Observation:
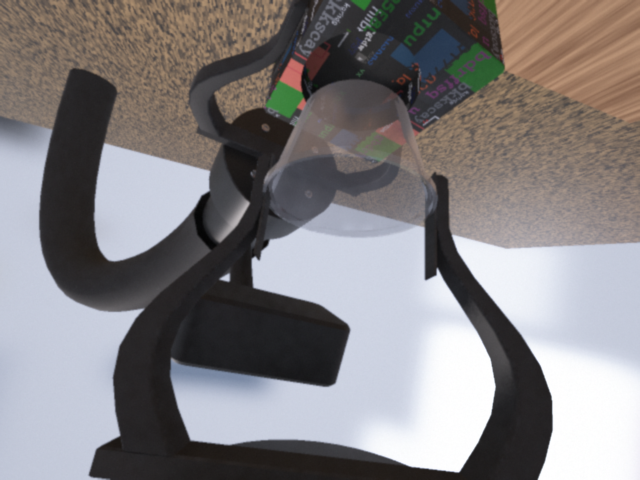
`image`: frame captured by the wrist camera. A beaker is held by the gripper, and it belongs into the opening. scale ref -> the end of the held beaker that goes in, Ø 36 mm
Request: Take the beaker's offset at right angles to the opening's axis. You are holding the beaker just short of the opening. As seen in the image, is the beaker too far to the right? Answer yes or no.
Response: No
